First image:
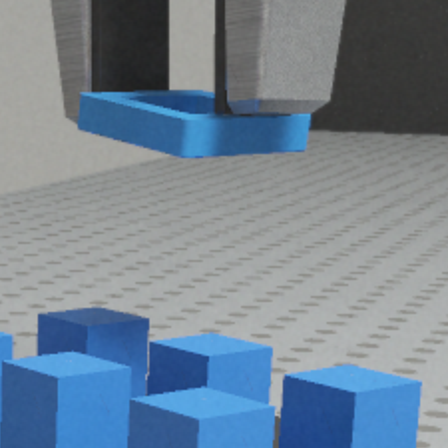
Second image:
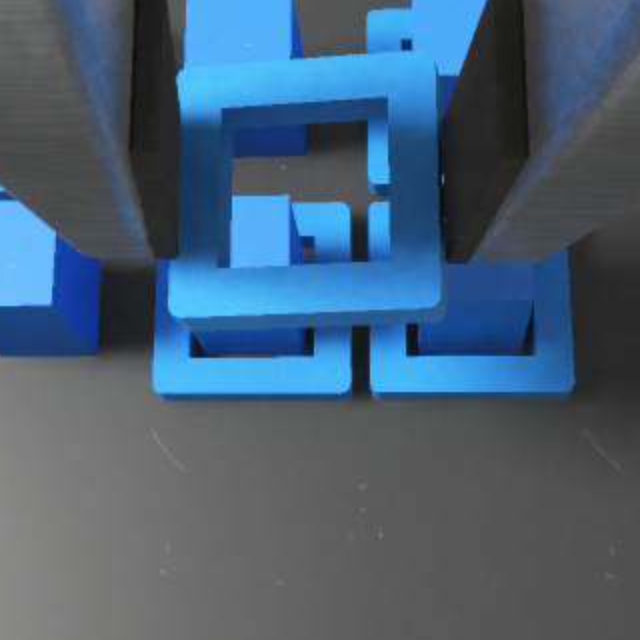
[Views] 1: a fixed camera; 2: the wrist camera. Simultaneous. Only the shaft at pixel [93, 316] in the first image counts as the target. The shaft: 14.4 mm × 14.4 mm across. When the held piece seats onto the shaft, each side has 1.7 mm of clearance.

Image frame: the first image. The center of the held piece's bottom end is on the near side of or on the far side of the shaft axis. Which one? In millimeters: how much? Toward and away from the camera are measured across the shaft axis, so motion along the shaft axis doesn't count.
near side, 10.7 mm
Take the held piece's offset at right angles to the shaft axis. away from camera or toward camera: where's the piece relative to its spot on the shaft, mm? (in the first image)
toward camera, 10.7 mm
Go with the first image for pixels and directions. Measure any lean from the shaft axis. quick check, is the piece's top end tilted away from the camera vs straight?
no
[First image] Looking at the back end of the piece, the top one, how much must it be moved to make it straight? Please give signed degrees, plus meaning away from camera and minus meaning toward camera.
+5°
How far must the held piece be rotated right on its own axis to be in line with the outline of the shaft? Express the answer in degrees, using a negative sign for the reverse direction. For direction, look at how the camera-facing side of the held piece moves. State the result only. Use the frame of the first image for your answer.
0
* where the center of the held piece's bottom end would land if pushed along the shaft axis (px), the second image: (330, 282)
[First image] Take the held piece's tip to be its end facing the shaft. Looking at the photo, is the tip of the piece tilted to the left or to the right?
To the left.
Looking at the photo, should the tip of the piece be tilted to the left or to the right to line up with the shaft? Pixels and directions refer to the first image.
To the right.
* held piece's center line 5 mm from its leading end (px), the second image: (304, 185)
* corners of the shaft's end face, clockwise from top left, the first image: (37, 313), (98, 306), (149, 318), (87, 326)
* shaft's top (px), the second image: (474, 245)
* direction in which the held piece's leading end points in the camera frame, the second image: [0.22, 0.33, 0.92]
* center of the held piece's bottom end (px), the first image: (190, 140)
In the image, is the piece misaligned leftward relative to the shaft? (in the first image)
No
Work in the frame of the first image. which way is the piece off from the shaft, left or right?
right
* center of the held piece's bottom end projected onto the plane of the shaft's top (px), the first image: (180, 329)
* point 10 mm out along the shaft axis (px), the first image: (95, 261)
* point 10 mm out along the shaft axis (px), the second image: (476, 221)
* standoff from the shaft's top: 32.3 mm
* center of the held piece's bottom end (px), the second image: (313, 200)
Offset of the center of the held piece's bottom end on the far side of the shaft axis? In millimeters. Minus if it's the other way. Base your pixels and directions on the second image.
-4.1
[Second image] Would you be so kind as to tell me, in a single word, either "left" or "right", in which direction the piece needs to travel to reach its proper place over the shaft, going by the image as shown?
right
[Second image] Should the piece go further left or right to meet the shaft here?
right
